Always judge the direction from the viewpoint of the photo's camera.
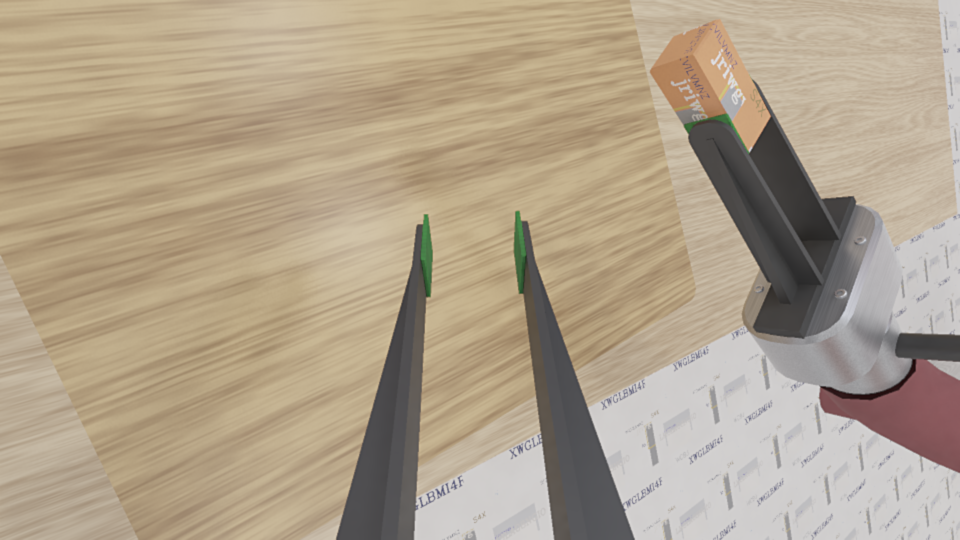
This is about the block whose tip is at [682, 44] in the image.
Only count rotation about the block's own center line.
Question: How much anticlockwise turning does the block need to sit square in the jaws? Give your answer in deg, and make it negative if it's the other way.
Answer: 5
